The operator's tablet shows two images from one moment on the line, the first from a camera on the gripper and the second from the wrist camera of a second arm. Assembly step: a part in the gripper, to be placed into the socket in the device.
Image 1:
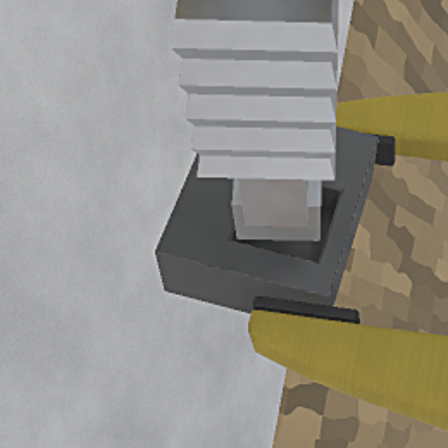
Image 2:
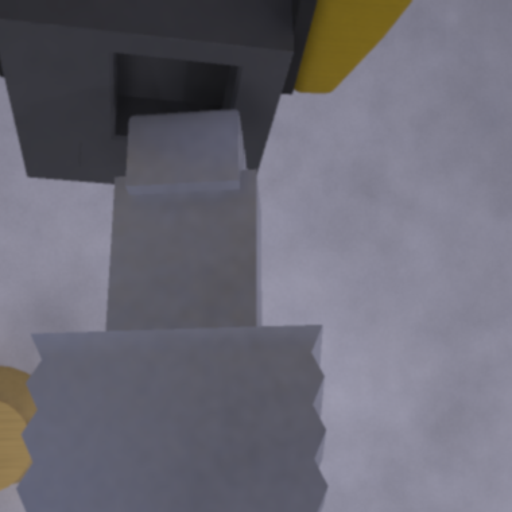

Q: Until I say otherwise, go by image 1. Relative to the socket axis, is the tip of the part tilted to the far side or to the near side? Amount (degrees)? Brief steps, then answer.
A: If it were straight, the part would be seen about 34° from end-on
It's seen about 35° from end-on
Its tail end leans 35 - 34 = 1° to the far side, so its tip points to the near side
Answer: 1 deg to the near side
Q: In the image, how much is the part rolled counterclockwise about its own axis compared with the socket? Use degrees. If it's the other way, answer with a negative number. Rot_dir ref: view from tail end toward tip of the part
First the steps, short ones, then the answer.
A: Across its tip, its midline runs from (242, 206) to (318, 208)
Matched to the socket, that would run from (243, 199) to (317, 216)
So it's rolled about 14° counterclockwise
Answer: 14
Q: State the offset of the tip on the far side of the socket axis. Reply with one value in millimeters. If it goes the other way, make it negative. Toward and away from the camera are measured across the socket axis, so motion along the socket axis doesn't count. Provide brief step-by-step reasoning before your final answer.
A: Image 1: tip at (280, 207), socket at (287, 213)
Image 2: tip at (192, 144), socket at (172, 105)
Let g be the gap along the axis, d the offset away from image 1's camera, and s the offset to the right in image 1
s ≈ -1.3 mm
In image 1 it looks 1.1 mm out along the axis: 0.56 g + 0.83 d + 0.01 s = 1.1
In image 2 it looks 5.2 mm out along the axis: 0.76 g + 0.16 d - 0.63 s = 5.2
Solving: g = 6.4 mm, d = -3.0 mm
Answer: -3.0
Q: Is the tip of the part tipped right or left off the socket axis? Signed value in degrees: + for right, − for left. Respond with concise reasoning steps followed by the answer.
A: Tip at (280, 207)
30 mm back along its center line: (273, 100)
If it were straight, that would be at (280, 102)
The difference has a component of 7.0 px left
At about 6.19 px/mm, that's 7.0 / 6.19 = 1.1 mm
Its tail end leans asin(1.1 / 30) = 2° that way, so its tip points right
Answer: 2
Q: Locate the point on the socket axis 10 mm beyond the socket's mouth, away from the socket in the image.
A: (287, 183)
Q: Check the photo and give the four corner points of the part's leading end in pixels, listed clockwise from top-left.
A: (244, 175), (319, 177), (317, 240), (239, 239)
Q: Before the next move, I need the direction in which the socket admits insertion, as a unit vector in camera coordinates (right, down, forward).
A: [-0.06, 0.45, 0.89]
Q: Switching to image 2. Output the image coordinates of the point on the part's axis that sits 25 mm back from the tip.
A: (188, 297)
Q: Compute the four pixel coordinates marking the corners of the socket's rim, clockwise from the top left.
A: (112, 55), (238, 69), (222, 148), (114, 138)
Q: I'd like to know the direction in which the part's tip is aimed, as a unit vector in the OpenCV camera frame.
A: [0.01, -0.96, 0.28]
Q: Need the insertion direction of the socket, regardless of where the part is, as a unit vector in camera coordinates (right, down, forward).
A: [0.00, -0.95, 0.31]
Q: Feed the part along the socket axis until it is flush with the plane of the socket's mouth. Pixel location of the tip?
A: (193, 109)
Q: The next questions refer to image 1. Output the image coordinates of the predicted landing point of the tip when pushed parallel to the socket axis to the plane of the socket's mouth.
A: (280, 225)
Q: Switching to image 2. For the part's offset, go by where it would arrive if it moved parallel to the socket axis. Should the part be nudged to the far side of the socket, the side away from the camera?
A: No
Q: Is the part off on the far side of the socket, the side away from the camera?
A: Yes
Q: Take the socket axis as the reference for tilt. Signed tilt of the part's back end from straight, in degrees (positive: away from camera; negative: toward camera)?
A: +2°
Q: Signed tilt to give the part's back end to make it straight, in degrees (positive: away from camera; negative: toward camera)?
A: -2°
